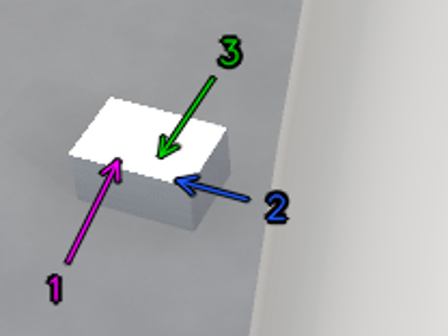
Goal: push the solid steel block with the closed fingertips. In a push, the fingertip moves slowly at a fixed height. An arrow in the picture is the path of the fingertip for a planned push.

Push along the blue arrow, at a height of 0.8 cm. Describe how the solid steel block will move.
It slides along with almost no turn.
